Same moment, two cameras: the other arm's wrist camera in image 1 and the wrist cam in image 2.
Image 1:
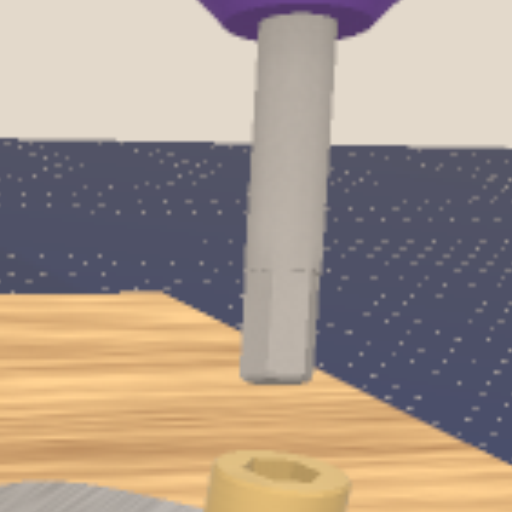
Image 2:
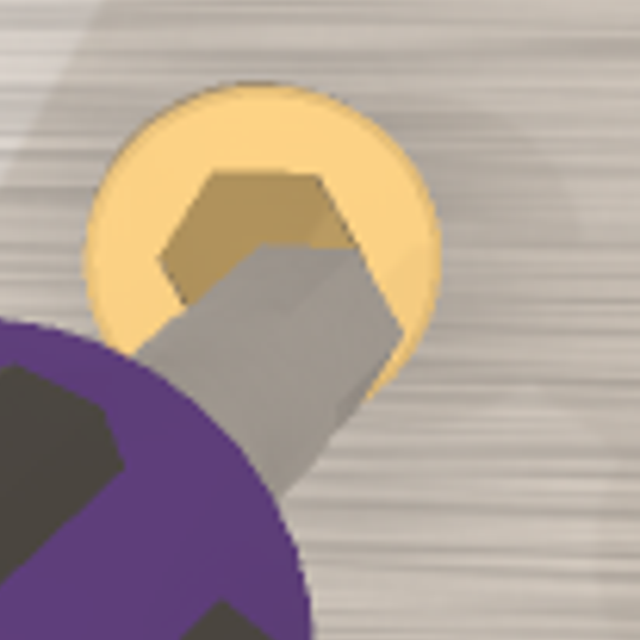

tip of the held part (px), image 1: (275, 381)
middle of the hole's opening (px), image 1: (282, 470)
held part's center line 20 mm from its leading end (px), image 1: (289, 165)
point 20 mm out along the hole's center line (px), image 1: (321, 263)
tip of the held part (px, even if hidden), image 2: (312, 324)
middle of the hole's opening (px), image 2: (261, 260)
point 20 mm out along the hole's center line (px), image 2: (280, 294)
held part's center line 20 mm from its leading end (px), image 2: (153, 476)
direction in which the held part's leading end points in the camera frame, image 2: [0.48, -0.27, 0.83]
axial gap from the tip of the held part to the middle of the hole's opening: 8.8 mm
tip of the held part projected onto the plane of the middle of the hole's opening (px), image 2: (302, 308)
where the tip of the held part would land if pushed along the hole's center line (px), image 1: (259, 470)

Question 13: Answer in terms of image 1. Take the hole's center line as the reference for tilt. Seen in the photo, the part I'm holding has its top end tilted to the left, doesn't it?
Yes

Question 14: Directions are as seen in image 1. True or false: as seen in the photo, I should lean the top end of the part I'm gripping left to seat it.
False

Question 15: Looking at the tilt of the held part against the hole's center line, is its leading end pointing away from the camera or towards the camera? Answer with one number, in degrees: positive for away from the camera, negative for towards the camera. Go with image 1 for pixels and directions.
-20

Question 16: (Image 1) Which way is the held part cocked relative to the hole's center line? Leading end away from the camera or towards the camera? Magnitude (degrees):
20° towards

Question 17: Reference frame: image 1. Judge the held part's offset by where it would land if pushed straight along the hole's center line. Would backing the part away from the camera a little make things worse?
No

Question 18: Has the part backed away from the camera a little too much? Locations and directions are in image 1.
No
